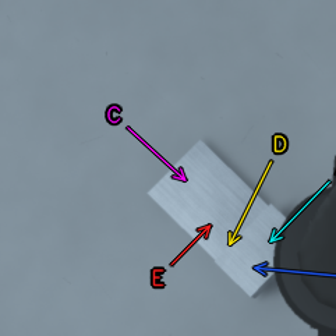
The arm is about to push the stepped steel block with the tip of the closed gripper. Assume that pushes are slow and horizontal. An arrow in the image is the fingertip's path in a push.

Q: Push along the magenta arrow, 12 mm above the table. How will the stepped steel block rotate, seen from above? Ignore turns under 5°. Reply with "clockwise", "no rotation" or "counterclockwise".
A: no rotation
